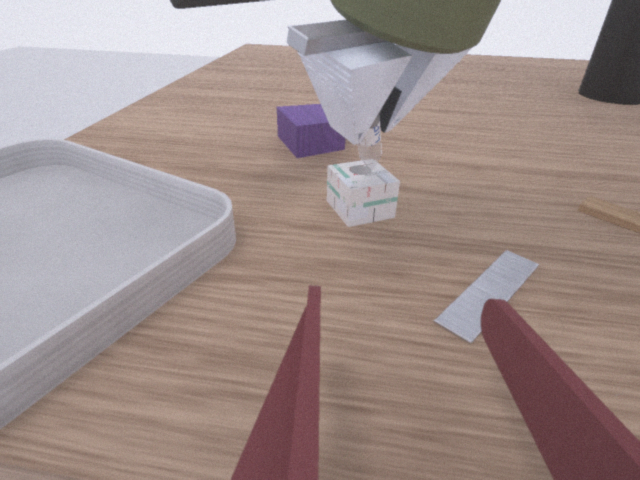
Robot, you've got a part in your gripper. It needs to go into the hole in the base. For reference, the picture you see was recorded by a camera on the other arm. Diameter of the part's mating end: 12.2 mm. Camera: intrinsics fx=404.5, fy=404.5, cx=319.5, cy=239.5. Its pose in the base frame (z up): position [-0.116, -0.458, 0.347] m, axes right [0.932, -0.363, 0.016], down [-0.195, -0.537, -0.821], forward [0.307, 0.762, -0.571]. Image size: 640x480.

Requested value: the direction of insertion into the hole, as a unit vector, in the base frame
[0.00, 0.00, -1.00]
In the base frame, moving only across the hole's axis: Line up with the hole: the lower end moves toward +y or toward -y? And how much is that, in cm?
+y, 0.72 cm
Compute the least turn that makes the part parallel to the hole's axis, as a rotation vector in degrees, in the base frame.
[-13, 17, 0]
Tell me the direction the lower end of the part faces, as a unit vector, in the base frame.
[0.29, 0.22, -0.93]
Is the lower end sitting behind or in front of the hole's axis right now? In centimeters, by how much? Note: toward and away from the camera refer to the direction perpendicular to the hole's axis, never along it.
In front, 0.47 cm
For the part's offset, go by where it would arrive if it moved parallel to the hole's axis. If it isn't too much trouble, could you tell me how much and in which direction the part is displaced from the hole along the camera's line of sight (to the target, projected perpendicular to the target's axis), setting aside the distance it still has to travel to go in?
4.7 mm toward the camera
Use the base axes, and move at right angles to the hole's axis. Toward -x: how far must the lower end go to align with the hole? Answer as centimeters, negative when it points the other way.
0.33
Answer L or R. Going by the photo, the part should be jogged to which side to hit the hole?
L
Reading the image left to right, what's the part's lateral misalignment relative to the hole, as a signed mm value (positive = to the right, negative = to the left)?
+6.3 mm
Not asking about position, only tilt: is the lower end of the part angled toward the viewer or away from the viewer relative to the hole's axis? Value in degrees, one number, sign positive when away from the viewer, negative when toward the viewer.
19.9
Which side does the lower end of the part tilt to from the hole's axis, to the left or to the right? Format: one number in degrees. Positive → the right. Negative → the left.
8.5
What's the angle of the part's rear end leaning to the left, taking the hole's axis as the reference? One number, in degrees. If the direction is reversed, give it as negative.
8.5
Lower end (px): (371, 168)
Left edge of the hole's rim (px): (349, 169)
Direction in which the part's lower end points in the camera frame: [0.18, 0.59, 0.79]
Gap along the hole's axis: 0.35 cm
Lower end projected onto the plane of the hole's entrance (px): (371, 174)
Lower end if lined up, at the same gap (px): (360, 164)
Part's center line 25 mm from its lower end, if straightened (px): (376, 123)
